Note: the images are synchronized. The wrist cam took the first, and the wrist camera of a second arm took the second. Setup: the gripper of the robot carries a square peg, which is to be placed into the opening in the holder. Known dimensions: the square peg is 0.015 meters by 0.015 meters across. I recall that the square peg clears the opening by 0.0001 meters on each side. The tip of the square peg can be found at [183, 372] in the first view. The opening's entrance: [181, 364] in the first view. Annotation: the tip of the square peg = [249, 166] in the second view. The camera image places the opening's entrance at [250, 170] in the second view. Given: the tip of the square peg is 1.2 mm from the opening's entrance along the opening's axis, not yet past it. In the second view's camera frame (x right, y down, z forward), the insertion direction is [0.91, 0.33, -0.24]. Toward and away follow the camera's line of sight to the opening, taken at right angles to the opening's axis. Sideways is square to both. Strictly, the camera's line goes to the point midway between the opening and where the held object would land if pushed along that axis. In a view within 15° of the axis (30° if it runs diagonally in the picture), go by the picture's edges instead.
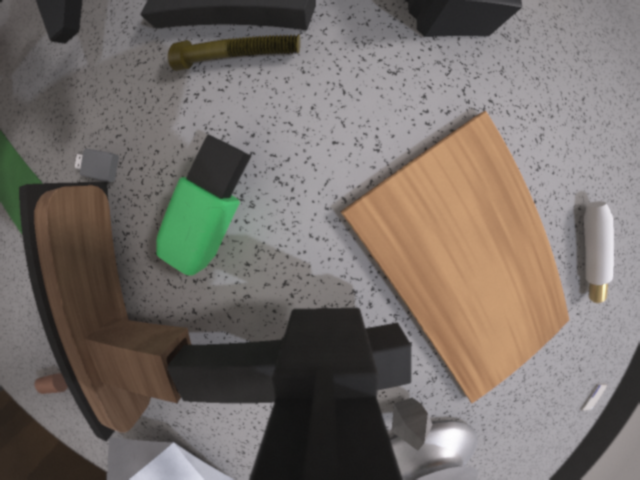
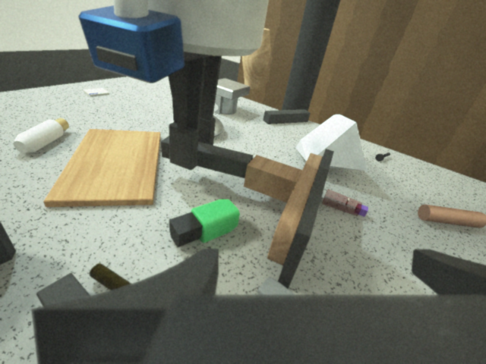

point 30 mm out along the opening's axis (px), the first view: [263, 373]
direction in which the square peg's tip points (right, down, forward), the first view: [-0.99, 0.14, -0.01]
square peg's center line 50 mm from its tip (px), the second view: [191, 152]
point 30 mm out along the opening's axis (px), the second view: [216, 158]
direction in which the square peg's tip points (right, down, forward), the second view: [0.95, 0.25, -0.17]
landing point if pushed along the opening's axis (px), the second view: [251, 167]
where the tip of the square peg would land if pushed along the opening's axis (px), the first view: [180, 372]
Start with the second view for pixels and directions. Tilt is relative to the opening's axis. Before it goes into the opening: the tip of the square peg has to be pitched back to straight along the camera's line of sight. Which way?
Toward the lens
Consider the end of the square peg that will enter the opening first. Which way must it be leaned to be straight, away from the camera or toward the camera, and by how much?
Toward the camera, 5°
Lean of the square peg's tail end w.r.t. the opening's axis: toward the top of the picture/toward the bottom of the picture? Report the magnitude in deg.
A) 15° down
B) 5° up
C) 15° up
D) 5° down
D
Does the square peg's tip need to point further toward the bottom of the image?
Yes
